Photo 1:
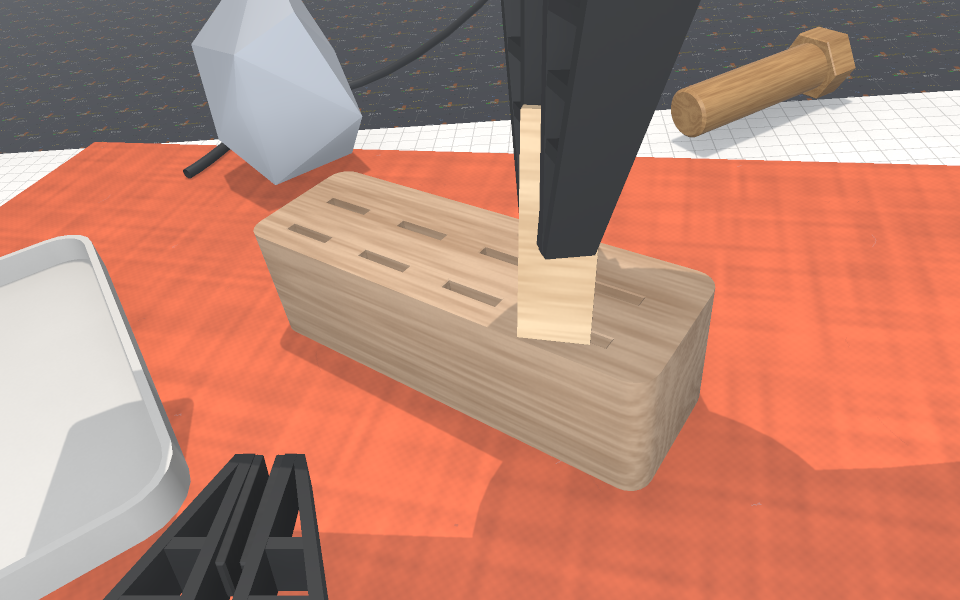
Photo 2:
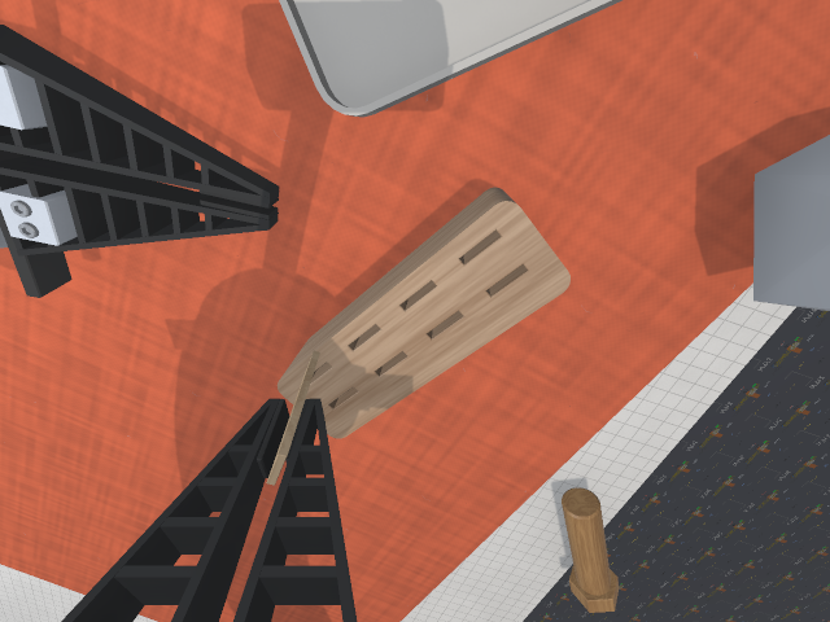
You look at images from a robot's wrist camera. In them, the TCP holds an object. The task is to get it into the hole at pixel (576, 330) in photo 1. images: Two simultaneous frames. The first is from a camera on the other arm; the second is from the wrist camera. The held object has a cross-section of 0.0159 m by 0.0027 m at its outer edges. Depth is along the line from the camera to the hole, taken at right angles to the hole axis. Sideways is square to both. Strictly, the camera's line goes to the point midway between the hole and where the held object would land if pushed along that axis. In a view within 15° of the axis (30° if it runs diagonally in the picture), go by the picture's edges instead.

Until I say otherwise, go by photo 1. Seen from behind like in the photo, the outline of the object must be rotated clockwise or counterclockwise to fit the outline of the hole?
clockwise

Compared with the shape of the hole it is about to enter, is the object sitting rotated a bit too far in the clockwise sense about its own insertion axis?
No

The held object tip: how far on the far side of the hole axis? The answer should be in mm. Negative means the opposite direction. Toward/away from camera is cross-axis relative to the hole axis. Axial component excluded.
-3.0

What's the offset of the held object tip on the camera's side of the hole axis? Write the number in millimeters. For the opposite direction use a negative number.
3.0

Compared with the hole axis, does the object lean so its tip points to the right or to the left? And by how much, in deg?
5 degrees left

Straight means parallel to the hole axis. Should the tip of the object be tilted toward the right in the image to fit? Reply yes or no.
yes

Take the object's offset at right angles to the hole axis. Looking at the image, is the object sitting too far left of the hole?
Yes

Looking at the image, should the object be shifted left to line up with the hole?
No

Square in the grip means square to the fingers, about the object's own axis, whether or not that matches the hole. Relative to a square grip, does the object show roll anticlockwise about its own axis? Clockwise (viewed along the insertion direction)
No

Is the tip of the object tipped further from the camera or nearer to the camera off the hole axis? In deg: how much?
8 degrees nearer
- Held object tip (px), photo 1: (553, 338)
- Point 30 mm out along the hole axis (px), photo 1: (573, 217)
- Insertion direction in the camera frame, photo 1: [0.11, 0.77, 0.63]
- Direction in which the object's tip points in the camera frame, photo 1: [0.01, 0.85, 0.53]
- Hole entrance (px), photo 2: (317, 374)
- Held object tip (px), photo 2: (311, 364)
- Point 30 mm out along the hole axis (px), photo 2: (289, 422)
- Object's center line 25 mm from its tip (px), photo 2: (297, 408)
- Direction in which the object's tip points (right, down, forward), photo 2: [-0.02, -0.53, 0.85]
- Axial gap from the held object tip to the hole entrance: 0.8 mm
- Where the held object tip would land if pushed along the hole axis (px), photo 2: (312, 363)
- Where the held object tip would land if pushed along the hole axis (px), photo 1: (553, 340)
